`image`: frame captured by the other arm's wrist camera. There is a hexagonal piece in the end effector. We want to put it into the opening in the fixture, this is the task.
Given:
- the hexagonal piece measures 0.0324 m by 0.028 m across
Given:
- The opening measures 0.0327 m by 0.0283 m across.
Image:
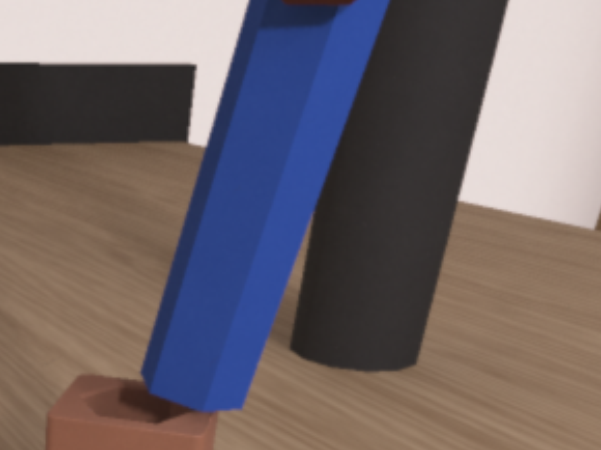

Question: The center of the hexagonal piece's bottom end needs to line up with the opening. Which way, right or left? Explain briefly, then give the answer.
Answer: Tip at x=190, y=390, opening at x=136, y=402
Gap along the axis ≈ 2.9 mm
Pushed straight in, it lands at x=188, y=399
Its miss has a component of 51.5 px right
Scale that way ≈ 3.42 px/mm
Offset = 51.5 / 3.42 = 15.1 mm
Final answer: Left
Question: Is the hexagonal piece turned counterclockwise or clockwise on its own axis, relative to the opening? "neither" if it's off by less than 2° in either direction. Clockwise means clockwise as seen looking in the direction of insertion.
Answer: Clockwise
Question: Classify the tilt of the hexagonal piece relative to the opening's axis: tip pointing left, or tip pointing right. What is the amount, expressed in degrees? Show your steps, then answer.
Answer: Tip at x=190, y=390
50 mm back along its center line: x=247, y=215
If it were straight, that would be at x=213, y=210
The difference has a component of 34.2 px right
At about 3.82 px/mm, that's 34.2 / 3.82 = 9.0 mm
Its top leans asin(9.0 / 50) = 10° that way, so its tip points left
Final answer: 10° left
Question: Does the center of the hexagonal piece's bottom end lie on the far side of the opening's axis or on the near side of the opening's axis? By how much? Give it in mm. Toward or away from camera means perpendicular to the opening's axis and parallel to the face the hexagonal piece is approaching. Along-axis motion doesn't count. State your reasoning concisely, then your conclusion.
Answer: Tip at x=190, y=390, opening at x=136, y=402
Gap along the axis ≈ 2.9 mm
Pushed straight in, it lands at x=188, y=399
Its miss has a component of 6.5 px to the far side
Scale that way ≈ 1.16 px/mm
Offset = 6.5 / 1.16 = 5.6 mm
Final answer: 5.6 mm to the far side
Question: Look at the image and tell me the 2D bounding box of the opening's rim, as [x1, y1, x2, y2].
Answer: [84, 384, 189, 421]
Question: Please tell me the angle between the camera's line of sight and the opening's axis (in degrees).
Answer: 70
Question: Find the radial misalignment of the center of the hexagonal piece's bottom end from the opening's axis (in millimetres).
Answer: 16.1
